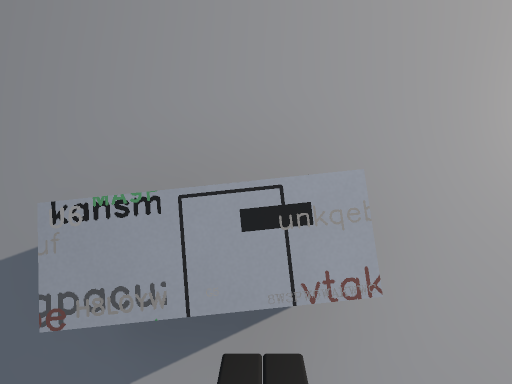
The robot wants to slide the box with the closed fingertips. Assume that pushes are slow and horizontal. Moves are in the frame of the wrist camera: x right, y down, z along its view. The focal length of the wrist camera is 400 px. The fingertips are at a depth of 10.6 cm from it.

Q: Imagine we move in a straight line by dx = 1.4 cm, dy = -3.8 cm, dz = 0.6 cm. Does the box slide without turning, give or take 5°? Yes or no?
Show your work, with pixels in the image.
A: The push goes from (262, 365) to (310, 219).
In the image, it goes mostly up.
The center of mass is at (217, 250).
The push's line passes right of the center of mass.
Pushing up, right of the center of mass, turns it counterclockwise.
Answer: No
